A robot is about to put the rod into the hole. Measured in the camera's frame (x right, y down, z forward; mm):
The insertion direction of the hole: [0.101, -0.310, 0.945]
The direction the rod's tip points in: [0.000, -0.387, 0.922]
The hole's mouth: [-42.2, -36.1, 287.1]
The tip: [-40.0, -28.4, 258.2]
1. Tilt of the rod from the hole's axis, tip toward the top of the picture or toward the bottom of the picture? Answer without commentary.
Up
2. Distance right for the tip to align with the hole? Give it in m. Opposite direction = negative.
-0.005
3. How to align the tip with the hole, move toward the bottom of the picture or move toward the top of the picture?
Down
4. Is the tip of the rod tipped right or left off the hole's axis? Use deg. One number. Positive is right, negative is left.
-5.8
